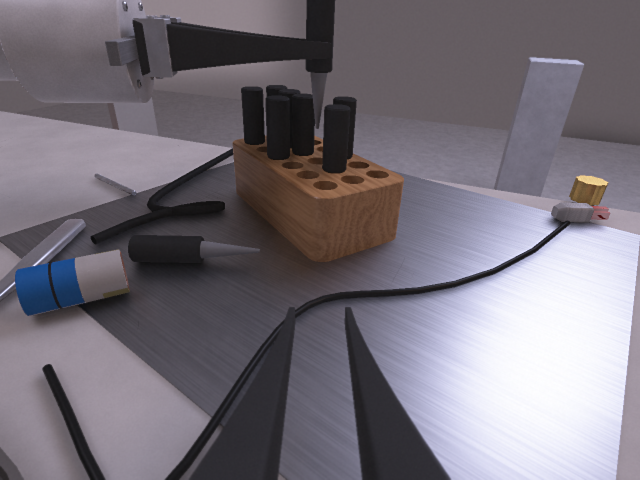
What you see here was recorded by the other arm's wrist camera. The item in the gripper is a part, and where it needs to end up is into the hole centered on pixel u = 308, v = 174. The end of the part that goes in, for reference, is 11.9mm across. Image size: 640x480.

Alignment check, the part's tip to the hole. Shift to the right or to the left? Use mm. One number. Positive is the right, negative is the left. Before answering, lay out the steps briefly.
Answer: Tip at [317, 128], hole at [308, 174]
Gap along the axis ≈ 28.1 mm
Pushed straight in, it lands at [316, 165]
Its miss has a component of 8.0 px to the right
Scale that way ≈ 1.36 px/mm
Offset = 8.0 / 1.36 = 5.9 mm
Final answer: -5.9
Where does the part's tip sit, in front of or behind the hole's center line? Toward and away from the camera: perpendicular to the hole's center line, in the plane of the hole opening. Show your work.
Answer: Tip at [317, 128], hole at [308, 174]
Gap along the axis ≈ 28.1 mm
Pushed straight in, it lands at [316, 165]
Its miss has a component of 9.2 px away from the viewer
Scale that way ≈ 0.47 px/mm
Offset = 9.2 / 0.47 = 19.6 mm
Final answer: behind
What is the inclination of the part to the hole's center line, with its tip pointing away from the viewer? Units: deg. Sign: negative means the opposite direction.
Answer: 0
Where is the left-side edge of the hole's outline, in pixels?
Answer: [296, 174]
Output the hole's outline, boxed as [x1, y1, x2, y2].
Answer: [296, 170, 319, 178]
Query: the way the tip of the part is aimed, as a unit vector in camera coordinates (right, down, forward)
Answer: [-0.03, 0.87, 0.50]
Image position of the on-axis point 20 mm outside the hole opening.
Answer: [308, 147]
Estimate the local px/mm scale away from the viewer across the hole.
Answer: 0.5
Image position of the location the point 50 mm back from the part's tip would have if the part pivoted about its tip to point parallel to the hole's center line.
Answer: [319, 52]
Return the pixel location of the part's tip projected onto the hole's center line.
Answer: [308, 135]
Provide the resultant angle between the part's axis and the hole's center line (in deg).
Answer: 0°
